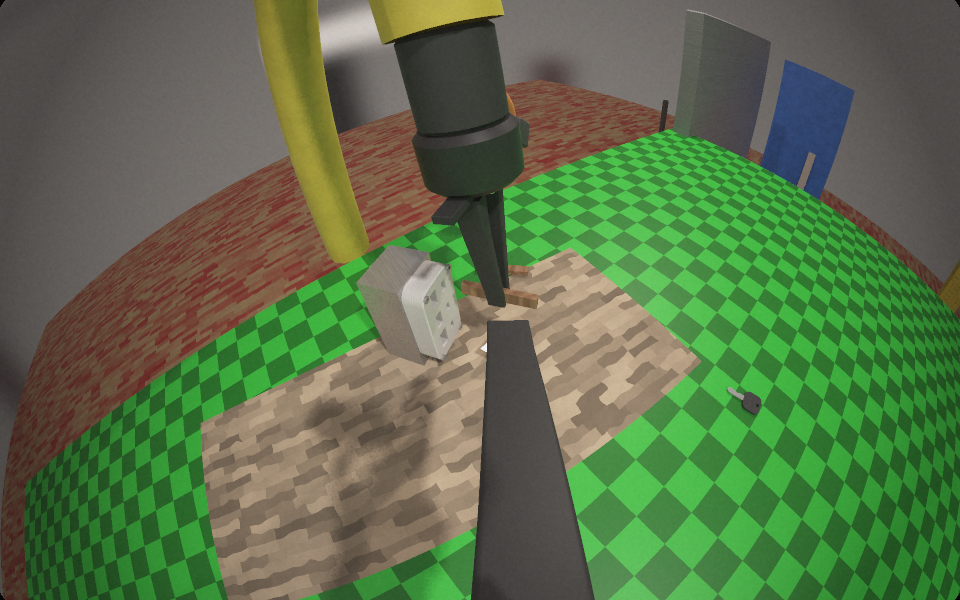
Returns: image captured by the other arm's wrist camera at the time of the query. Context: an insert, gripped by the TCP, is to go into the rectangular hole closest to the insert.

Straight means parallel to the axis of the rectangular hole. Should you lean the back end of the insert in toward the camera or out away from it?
toward
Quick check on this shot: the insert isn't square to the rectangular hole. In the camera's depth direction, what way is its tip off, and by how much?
Toward the camera, 3°
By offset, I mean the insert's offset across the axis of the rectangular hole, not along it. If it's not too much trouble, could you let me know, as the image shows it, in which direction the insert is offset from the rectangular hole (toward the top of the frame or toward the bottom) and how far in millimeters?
Toward the top of the frame, 2.8 mm
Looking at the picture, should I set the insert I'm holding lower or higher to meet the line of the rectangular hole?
lower
